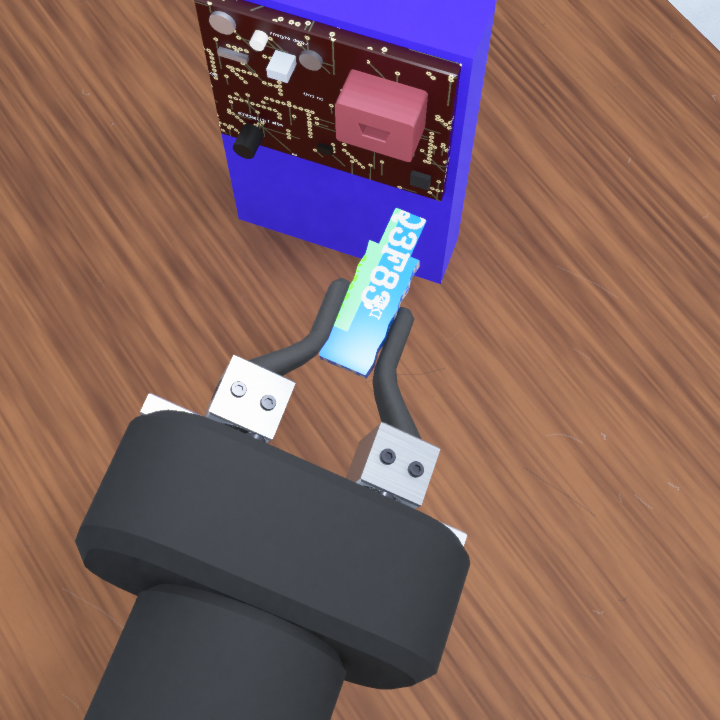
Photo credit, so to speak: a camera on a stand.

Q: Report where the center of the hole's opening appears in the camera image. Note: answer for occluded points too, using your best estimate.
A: [373, 133]
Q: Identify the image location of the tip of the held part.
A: [411, 216]
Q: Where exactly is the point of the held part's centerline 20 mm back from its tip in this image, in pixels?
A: [382, 280]
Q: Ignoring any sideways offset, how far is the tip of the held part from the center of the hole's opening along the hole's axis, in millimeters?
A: 25.4 mm
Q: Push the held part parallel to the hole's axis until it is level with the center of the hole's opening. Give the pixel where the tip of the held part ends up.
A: [440, 144]
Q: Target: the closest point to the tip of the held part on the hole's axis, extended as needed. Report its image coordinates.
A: [343, 203]
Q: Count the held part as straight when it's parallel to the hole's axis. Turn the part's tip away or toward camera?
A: away
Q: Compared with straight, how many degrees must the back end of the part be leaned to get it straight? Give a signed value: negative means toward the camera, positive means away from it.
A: -12°
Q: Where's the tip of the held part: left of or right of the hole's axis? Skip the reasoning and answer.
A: right
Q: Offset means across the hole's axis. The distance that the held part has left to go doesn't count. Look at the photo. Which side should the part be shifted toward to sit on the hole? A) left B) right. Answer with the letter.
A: A
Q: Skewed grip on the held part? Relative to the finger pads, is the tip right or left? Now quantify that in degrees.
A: 1° right
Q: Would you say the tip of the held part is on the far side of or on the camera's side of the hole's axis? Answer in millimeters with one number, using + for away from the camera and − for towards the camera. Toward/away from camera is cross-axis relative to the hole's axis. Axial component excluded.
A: -8.2
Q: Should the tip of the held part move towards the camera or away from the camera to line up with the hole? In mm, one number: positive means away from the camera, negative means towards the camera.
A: 8.2
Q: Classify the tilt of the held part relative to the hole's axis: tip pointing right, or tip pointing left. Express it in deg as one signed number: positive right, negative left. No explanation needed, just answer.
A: 2
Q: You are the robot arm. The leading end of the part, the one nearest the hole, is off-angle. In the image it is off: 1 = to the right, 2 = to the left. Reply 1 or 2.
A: 1
